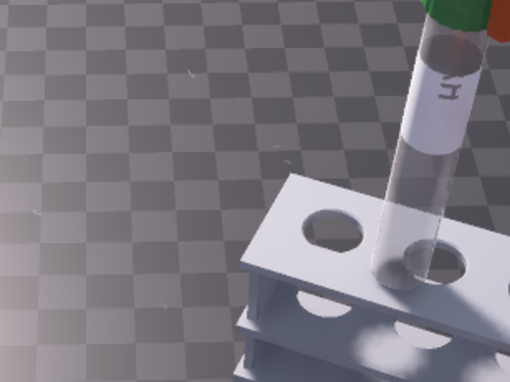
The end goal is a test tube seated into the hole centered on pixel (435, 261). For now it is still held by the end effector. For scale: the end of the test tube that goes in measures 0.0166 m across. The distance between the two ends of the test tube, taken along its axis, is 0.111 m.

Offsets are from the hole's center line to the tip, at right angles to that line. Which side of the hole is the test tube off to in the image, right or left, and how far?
Left, 10.2 mm
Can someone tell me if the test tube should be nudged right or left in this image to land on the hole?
It should be nudged right.
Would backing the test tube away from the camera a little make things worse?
No
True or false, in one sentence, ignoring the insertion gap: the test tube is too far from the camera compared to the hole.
False, it is not too far from the camera.
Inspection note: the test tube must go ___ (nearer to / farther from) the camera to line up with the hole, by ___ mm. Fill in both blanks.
Farther from, 7.6 mm
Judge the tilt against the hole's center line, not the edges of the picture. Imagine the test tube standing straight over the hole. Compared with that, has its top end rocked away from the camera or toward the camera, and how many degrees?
Toward the camera, 3 degrees.
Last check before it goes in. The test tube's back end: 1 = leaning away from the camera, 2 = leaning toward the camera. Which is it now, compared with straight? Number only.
2
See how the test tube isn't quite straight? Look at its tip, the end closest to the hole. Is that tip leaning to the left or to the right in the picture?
Left
